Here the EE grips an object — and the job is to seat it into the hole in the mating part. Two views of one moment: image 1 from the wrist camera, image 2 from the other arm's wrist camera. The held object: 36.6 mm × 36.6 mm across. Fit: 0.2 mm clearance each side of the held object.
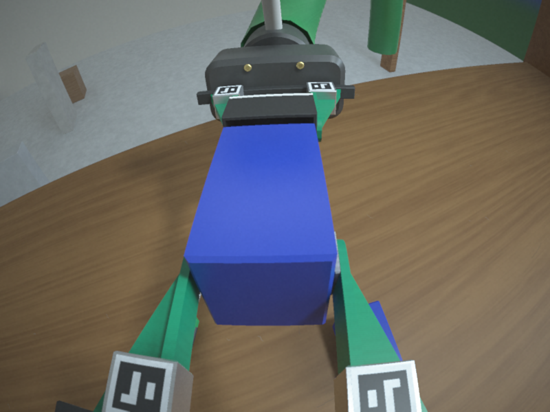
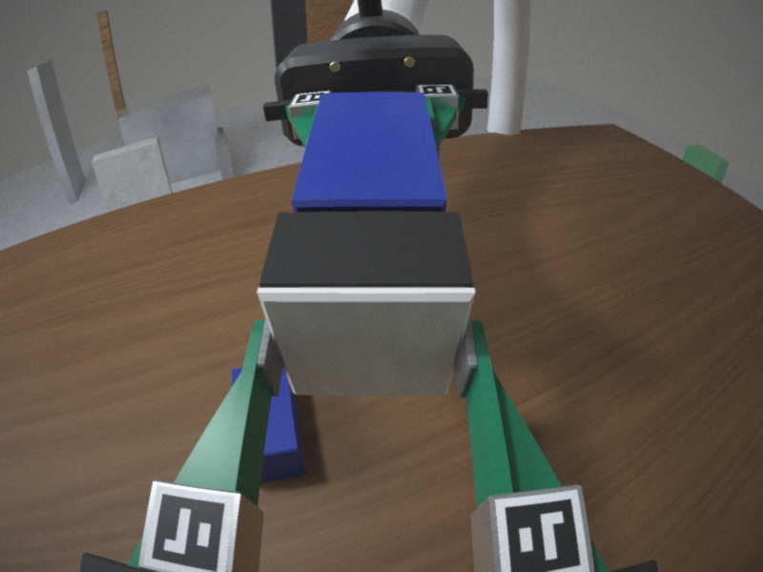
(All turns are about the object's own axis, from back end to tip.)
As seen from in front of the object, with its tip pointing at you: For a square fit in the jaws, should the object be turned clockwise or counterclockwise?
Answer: Counterclockwise

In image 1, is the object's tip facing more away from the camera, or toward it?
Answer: Away
